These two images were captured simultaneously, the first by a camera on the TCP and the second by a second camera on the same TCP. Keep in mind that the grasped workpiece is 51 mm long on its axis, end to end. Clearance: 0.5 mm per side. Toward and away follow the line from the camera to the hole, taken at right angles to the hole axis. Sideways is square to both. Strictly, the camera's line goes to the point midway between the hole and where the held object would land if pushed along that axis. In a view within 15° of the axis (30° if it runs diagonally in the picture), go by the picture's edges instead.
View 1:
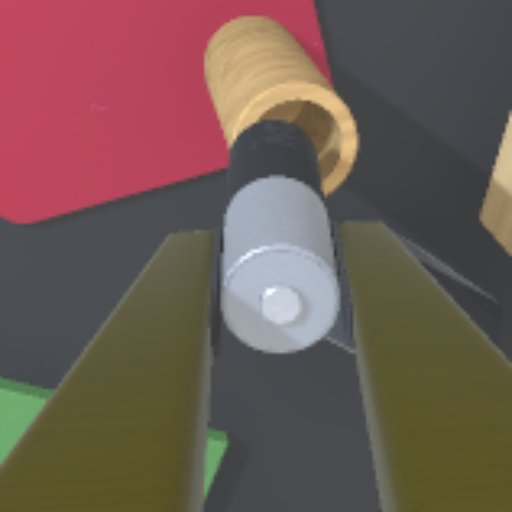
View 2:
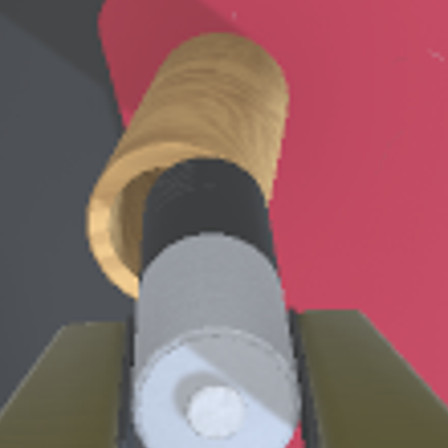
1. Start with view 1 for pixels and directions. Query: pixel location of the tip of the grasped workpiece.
(273, 161)
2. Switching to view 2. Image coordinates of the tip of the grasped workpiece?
(205, 215)
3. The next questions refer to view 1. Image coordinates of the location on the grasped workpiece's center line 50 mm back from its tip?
(280, 301)
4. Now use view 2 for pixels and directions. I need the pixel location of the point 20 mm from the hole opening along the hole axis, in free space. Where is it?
(149, 295)
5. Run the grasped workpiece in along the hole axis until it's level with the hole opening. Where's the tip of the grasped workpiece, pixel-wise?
(206, 212)
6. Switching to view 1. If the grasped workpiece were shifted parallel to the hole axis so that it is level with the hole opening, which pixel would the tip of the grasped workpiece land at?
(272, 159)
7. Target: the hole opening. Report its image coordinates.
(295, 145)
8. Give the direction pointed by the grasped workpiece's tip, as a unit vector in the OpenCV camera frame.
[-0.04, -0.42, 0.91]
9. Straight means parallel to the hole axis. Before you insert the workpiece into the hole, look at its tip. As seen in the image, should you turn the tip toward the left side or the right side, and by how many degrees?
The left side, 7 degrees
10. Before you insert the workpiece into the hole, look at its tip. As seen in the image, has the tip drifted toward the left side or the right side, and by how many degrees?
The right side, 7 degrees
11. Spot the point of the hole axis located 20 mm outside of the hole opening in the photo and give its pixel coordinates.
(318, 187)
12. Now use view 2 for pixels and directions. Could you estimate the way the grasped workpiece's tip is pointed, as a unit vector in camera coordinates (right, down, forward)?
[-0.04, -0.42, 0.91]
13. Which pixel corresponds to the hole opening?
(173, 228)
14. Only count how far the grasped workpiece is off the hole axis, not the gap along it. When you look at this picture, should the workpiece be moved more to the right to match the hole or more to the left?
left
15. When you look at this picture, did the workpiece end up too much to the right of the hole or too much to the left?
right
